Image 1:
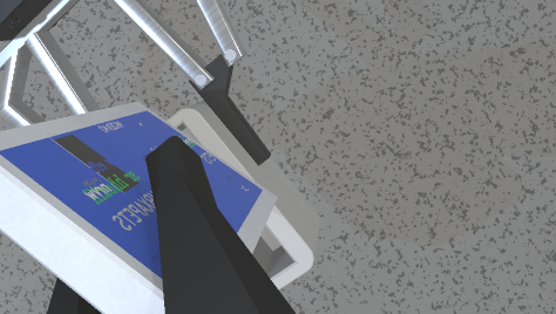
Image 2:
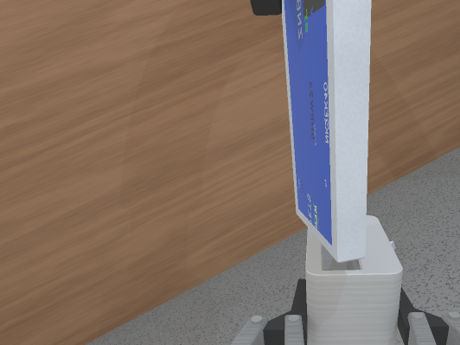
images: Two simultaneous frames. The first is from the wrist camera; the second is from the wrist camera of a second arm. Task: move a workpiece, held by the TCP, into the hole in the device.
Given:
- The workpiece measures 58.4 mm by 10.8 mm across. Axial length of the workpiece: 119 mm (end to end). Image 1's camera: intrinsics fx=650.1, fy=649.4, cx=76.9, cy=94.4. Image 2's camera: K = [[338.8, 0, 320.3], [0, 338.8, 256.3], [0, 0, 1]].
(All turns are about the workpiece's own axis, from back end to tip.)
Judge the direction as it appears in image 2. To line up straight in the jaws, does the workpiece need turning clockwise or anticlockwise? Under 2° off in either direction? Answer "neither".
Clockwise
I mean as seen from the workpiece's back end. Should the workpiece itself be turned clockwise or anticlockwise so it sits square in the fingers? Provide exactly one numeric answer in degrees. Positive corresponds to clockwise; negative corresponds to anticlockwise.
17.4
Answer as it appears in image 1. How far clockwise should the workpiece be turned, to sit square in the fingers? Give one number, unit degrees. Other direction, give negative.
17.4
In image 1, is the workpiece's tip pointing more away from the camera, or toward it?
Away
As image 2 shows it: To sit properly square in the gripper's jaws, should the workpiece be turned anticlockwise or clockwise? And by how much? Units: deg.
Clockwise, 17.4°
